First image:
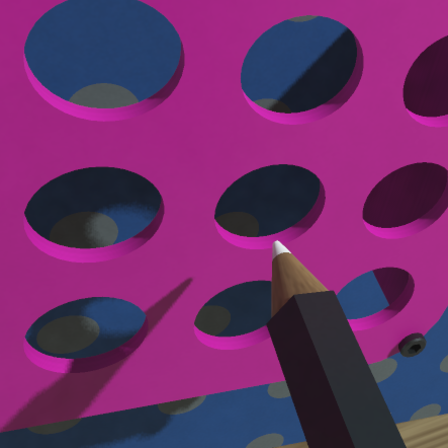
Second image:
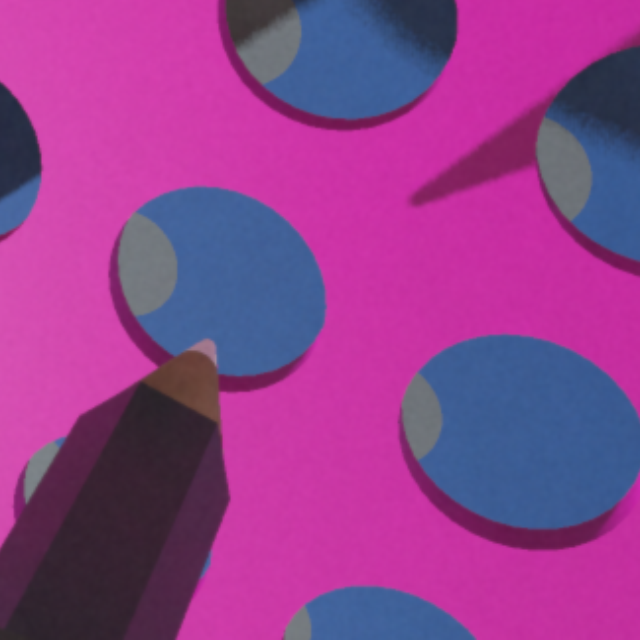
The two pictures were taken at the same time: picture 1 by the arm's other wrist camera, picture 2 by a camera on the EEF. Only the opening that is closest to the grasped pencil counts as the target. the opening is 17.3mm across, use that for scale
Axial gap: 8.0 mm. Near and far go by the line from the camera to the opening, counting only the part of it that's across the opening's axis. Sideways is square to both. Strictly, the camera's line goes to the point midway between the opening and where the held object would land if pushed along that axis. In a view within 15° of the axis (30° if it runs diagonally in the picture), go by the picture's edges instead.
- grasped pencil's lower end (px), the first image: [276, 243]
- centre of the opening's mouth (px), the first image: [271, 208]
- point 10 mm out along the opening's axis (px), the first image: [289, 253]
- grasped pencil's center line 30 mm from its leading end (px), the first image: [345, 414]
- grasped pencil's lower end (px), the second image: [208, 345]
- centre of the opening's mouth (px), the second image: [214, 290]
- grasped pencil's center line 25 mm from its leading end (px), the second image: [107, 550]
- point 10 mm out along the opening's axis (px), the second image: [185, 347]
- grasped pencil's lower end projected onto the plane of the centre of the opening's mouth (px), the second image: [230, 300]
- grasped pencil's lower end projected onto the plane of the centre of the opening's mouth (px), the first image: [263, 208]

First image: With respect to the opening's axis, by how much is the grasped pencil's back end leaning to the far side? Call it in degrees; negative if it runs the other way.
-2

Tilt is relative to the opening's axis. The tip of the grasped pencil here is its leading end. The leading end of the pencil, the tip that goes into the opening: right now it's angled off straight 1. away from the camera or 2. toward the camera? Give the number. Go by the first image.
1

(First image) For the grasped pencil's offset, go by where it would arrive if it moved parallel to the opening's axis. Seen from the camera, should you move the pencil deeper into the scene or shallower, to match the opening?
Deeper

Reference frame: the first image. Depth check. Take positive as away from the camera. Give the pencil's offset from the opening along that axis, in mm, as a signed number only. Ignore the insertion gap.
-1

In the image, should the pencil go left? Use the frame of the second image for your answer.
Yes

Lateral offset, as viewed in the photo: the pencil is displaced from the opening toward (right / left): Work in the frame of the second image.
Right
